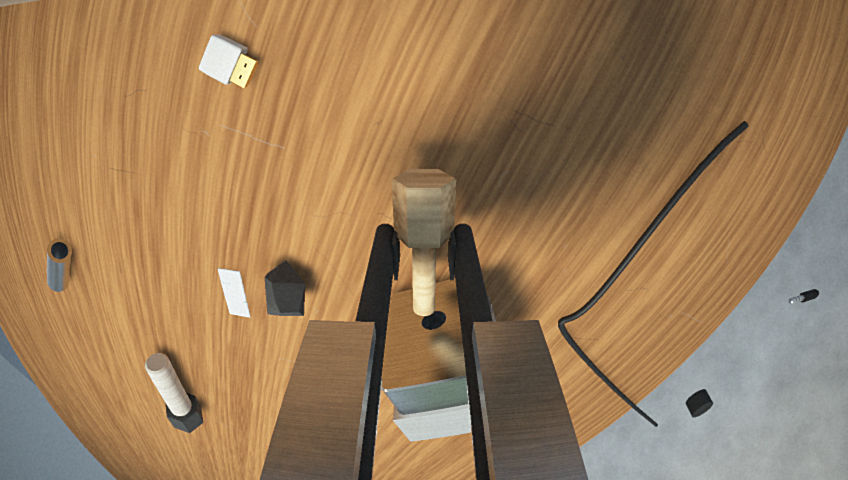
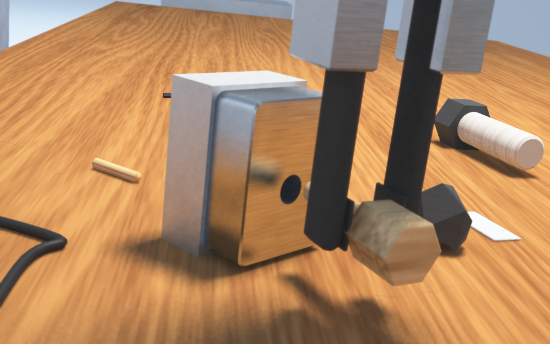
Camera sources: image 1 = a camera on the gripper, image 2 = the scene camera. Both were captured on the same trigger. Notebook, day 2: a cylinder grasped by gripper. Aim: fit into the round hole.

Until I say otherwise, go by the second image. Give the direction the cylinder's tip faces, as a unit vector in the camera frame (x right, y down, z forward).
[-0.46, -0.31, 0.83]
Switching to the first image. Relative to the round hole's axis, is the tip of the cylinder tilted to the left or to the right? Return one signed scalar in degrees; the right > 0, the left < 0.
-18
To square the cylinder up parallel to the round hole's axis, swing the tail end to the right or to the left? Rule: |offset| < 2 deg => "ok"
Left
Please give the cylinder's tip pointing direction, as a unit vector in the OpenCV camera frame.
[0.00, 0.86, 0.51]
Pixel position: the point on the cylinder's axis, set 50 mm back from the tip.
(423, 218)
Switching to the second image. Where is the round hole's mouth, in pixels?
(290, 189)
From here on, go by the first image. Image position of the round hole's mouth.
(433, 320)
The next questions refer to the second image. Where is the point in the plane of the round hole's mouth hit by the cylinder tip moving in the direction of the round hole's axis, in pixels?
(294, 183)
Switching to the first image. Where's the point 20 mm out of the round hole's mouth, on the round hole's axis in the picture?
(421, 291)
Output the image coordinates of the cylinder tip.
(423, 310)
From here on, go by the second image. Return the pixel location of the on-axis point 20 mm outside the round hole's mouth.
(326, 203)
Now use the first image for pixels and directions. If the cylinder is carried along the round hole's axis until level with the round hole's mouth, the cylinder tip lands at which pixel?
(430, 324)
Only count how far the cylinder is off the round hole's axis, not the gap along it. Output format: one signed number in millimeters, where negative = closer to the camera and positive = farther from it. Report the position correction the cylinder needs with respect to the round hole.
2.0
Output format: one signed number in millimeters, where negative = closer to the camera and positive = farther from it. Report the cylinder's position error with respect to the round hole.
-2.0
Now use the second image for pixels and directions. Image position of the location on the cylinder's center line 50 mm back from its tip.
(383, 235)
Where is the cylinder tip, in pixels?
(312, 190)
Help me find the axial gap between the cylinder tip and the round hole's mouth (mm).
10.3 mm
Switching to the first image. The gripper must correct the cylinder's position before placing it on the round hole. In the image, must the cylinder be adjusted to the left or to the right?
To the right
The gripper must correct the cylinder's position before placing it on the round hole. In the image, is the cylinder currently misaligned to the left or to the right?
To the left
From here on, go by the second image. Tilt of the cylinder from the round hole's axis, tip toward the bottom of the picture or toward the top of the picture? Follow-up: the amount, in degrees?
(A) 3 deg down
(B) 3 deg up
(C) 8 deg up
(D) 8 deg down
C
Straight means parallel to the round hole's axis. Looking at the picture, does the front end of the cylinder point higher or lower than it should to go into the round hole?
higher
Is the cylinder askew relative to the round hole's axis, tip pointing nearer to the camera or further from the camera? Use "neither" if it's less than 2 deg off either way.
Further
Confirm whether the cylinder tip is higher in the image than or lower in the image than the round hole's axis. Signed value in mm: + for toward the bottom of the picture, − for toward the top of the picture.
-3.1
